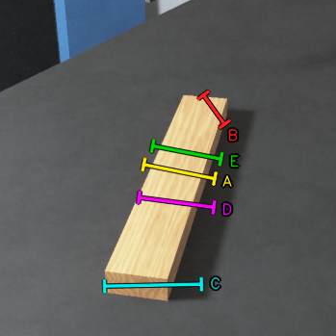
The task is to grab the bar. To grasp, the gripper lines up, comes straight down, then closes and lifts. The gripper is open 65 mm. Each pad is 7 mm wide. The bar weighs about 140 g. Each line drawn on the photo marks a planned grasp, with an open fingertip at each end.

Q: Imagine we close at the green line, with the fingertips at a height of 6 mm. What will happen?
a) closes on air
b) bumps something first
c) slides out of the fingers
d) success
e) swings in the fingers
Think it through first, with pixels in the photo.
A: Open fingertips: (152, 145) and (220, 159)
Way in: clear.
The fingers overlap it by 13 mm from their tips.
Width at the pads: 44 mm
Once gripped, the pads press on it about 10° from head-on.
Weight: about 140 g
Center of mass: (177, 179), 50 mm horizontally from the middle of where it's gripped
The pads can hold that.
Answer: d
